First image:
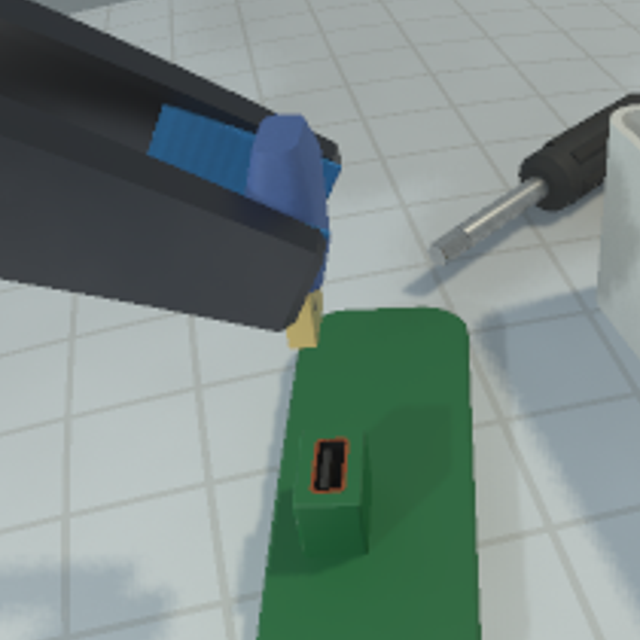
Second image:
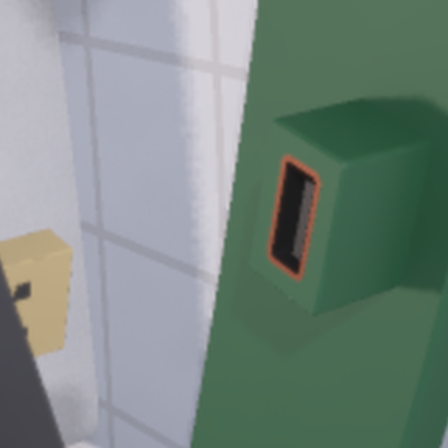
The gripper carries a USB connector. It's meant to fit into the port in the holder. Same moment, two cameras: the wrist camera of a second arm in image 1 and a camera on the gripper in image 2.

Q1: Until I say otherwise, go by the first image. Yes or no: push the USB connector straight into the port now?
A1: Yes. It's lined up and straight, so push it straight in.
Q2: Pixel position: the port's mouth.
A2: (329, 464)
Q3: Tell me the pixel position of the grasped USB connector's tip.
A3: (306, 325)
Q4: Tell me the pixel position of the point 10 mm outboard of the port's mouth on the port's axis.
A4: (323, 424)
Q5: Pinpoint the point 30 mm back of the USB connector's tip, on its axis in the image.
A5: (282, 159)
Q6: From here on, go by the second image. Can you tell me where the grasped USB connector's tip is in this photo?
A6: (57, 288)
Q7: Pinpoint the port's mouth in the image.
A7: (293, 218)
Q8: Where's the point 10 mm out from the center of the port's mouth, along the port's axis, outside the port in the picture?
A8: (225, 238)
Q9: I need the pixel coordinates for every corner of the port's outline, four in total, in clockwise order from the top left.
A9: (286, 159), (316, 179), (298, 276), (270, 255)
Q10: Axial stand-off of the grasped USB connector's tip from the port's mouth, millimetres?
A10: 31.7 mm
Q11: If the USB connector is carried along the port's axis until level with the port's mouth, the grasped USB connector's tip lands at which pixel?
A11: (293, 219)
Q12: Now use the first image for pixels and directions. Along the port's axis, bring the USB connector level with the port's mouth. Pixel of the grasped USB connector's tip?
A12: (329, 464)
